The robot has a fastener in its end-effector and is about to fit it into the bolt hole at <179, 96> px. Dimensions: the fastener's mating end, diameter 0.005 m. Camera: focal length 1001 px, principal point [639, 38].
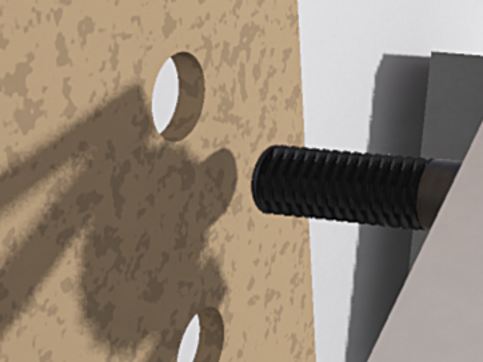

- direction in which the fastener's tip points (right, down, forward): [-0.97, -0.06, 0.22]
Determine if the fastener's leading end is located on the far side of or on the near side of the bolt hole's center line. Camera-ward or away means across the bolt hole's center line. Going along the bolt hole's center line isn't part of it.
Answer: far side
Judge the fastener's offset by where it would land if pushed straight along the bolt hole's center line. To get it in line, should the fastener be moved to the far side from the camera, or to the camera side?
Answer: To the camera side, 7 mm.
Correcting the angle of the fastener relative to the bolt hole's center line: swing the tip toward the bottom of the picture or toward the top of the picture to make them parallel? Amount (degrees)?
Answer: 0 degrees
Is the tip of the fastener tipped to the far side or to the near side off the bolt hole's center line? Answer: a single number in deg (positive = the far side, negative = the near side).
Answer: 6
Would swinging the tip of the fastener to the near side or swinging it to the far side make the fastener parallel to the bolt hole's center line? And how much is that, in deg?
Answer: 6 degrees to the near side
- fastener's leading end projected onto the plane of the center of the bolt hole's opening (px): [226, 174]
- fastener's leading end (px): [270, 178]
